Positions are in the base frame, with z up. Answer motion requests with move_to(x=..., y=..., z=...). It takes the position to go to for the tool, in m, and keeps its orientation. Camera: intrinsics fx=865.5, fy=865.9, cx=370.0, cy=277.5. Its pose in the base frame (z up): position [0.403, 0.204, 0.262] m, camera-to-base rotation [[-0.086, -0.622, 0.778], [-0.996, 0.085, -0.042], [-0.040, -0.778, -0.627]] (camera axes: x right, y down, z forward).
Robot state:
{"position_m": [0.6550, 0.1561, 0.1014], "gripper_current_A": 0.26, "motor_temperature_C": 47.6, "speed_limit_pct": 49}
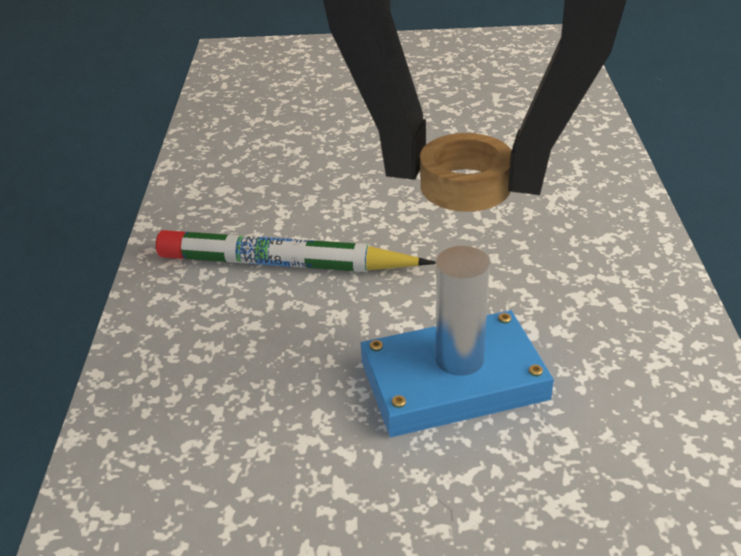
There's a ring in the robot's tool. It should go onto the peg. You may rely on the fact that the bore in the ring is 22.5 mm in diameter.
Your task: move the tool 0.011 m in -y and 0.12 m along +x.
move_to(x=0.7750, y=0.1451, z=0.1014)
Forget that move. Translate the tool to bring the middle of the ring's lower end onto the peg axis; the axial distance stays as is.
move_to(x=0.6541, y=0.1563, z=0.1014)
